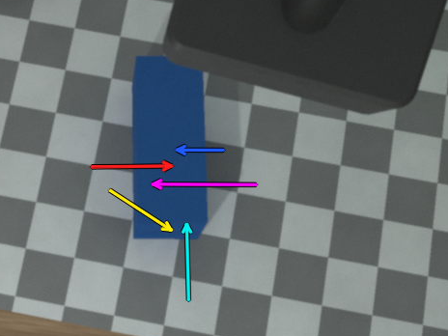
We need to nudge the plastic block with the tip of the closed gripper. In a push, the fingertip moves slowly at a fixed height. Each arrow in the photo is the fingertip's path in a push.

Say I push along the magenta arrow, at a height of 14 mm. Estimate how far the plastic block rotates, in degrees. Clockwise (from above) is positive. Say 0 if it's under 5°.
32
